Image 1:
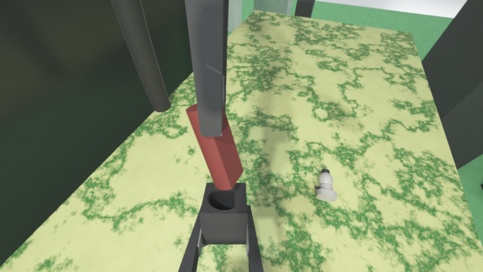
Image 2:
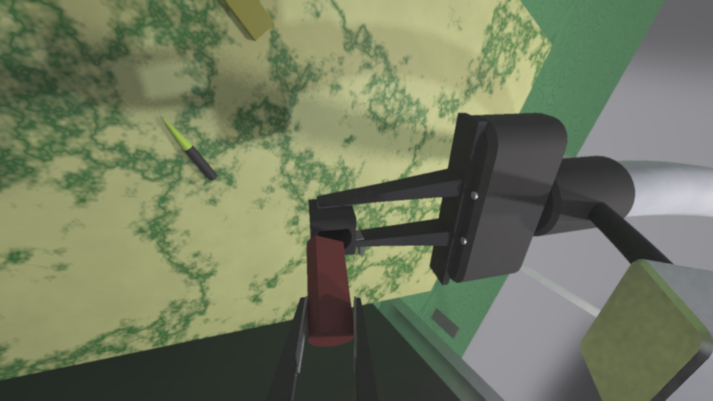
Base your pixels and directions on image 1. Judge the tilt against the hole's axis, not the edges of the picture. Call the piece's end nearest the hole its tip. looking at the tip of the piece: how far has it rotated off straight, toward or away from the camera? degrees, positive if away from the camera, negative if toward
-2.6°
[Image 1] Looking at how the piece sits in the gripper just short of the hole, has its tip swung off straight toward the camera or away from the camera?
Its tip has swung 2.6° toward the camera.
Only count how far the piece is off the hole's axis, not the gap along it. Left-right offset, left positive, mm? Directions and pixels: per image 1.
-3 mm
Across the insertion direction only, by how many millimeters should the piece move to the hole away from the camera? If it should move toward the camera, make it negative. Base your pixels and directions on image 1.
-5 mm
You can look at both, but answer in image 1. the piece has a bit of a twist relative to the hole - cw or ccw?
cw
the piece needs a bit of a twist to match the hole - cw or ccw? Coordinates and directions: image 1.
ccw
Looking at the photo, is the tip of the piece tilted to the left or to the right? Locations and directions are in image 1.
To the right.
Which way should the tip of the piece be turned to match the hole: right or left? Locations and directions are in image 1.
Left
